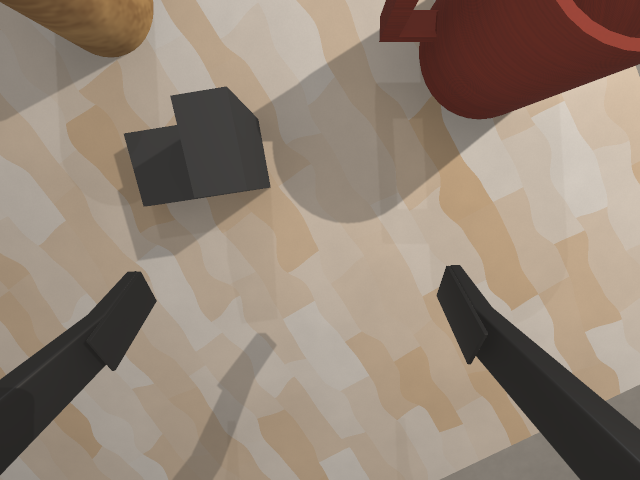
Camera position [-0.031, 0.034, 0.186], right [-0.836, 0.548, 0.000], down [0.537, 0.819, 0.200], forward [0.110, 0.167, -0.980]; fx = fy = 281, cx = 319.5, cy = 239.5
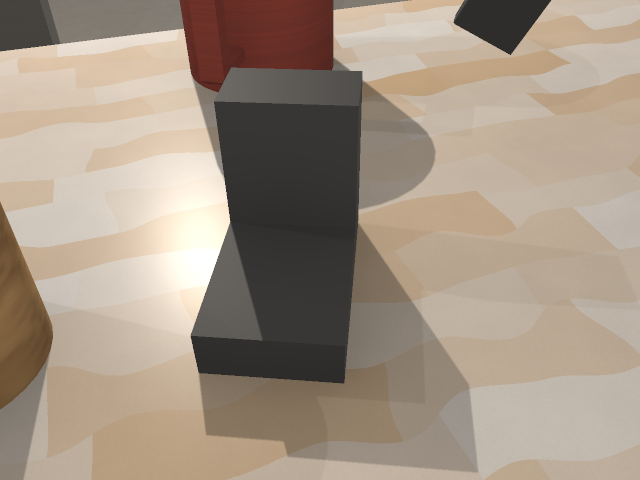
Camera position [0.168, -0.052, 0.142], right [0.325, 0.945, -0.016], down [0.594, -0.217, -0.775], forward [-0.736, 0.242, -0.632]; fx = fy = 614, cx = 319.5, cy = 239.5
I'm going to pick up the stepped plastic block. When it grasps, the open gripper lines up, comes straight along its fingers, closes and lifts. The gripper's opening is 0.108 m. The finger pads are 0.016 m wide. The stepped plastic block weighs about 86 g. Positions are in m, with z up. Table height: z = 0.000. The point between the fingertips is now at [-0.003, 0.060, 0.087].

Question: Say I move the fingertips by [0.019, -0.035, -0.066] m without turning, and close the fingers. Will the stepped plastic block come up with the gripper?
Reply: No.
